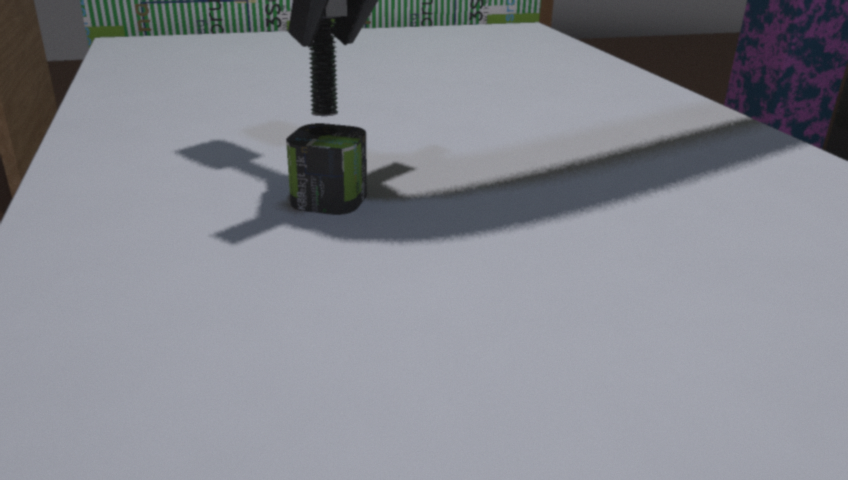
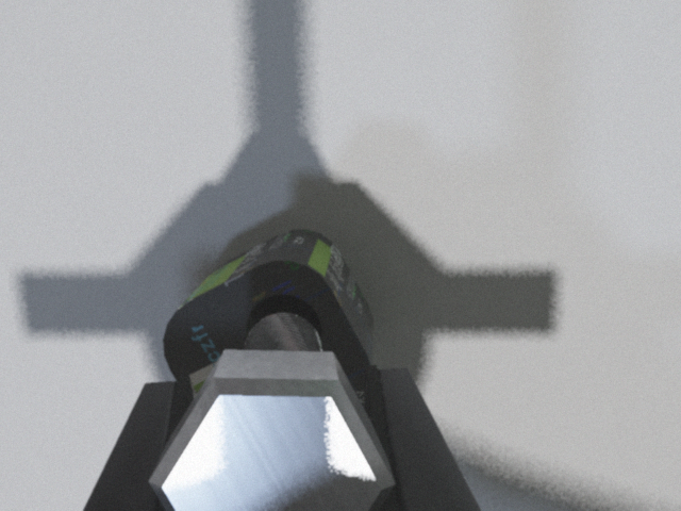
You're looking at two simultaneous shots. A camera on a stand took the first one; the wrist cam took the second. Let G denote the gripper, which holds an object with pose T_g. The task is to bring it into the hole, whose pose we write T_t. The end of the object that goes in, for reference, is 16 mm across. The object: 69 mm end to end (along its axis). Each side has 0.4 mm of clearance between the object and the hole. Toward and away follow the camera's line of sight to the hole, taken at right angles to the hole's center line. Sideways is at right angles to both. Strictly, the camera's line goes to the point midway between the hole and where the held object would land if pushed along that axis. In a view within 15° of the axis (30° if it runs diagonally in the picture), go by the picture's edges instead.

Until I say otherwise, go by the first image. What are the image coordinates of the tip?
(324, 114)

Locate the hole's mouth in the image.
(323, 131)

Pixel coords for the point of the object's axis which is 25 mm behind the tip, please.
(323, 69)

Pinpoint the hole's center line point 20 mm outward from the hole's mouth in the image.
(321, 97)

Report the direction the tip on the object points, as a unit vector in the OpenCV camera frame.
[-0.02, 0.95, 0.33]

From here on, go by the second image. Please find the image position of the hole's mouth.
(283, 331)

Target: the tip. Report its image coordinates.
(283, 349)

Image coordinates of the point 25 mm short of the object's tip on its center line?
(280, 382)

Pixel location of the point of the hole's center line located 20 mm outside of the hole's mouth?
(271, 363)

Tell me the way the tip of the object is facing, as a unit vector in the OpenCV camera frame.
[-0.06, -0.11, 0.99]

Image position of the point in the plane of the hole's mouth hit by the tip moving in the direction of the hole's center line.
(289, 334)

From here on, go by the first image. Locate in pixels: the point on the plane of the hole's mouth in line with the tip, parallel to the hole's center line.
(325, 130)

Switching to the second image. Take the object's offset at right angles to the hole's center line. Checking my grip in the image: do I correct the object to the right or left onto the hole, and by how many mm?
Left, 1 mm

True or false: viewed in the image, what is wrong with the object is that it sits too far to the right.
True

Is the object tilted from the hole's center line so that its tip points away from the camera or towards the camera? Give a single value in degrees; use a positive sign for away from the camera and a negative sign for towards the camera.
+7

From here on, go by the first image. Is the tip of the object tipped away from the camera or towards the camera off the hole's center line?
Towards

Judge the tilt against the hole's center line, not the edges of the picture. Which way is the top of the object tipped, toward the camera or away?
away

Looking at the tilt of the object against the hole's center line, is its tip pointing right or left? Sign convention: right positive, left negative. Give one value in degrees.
-1
